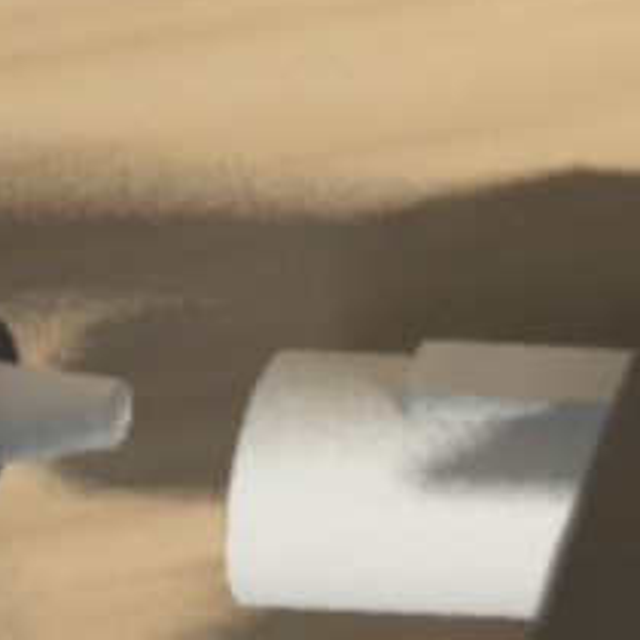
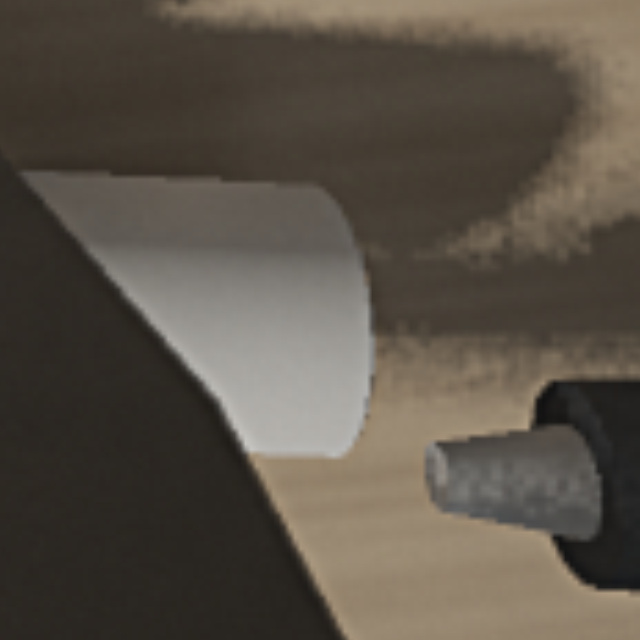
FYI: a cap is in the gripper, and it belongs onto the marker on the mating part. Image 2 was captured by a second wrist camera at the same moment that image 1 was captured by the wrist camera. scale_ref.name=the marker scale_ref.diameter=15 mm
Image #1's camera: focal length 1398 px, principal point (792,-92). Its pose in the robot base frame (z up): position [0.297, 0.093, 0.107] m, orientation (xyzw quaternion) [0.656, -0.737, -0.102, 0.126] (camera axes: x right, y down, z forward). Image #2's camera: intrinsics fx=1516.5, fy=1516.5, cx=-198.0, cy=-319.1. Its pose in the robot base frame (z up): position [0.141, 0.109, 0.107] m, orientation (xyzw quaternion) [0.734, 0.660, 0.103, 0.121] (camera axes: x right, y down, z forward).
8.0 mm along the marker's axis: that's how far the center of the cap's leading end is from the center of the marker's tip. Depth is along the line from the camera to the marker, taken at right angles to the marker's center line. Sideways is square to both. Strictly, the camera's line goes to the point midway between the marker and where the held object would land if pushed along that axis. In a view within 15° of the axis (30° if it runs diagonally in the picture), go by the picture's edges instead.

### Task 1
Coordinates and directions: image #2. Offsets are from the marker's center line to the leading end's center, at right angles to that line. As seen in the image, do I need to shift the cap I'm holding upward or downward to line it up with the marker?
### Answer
downward
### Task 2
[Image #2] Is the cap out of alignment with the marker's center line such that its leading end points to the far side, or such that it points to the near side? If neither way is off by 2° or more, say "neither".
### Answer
Far side
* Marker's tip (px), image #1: (118,413)
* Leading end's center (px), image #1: (265,473)
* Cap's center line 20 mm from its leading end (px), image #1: (522,485)
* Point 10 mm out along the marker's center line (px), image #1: (260,411)
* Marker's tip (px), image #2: (436,477)
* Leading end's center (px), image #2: (322,316)
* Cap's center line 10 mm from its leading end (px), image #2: (189,310)
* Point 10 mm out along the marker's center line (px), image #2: (299,472)
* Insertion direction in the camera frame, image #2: [1.00, 0.03, 0.00]
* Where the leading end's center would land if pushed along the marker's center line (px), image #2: (431,320)
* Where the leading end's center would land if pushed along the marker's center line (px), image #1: (159,474)
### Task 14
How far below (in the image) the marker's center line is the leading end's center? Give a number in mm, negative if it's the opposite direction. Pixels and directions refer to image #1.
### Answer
4.3
